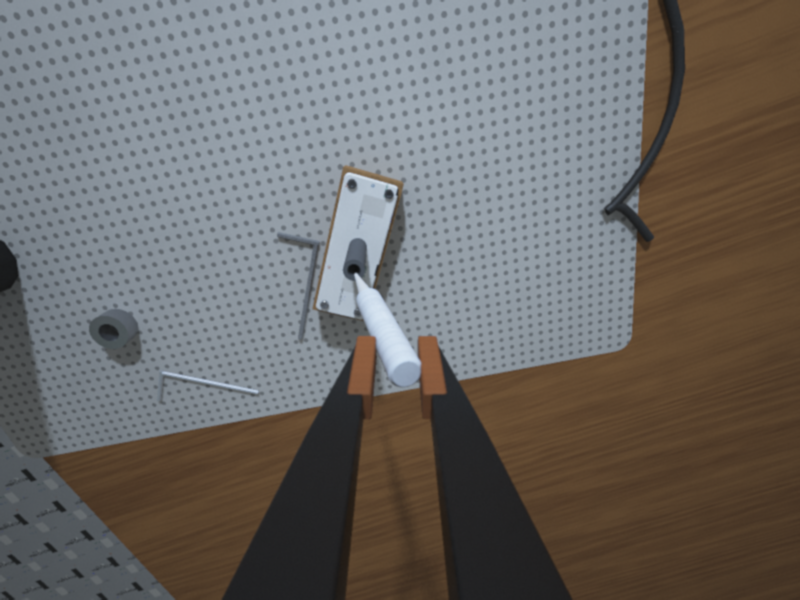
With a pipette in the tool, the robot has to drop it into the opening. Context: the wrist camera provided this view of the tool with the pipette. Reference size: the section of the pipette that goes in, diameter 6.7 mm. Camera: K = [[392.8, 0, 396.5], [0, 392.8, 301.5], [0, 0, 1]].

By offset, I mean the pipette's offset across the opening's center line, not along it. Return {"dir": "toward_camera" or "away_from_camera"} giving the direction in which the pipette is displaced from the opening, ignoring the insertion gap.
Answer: {"dir": "toward_camera"}
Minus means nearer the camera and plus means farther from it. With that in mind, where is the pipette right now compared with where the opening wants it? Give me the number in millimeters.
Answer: -3.5 mm
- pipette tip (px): [355, 274]
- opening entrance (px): [353, 270]
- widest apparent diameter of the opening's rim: 14 px
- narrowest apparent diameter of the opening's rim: 13 px
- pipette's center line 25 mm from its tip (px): [364, 292]
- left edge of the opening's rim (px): [347, 269]
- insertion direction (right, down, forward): [-0.05, -0.37, 0.93]
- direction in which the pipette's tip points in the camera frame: [-0.25, -0.37, 0.89]
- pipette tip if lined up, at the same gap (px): [352, 280]
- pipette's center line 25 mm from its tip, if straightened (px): [353, 292]
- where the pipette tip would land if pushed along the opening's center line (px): [357, 264]
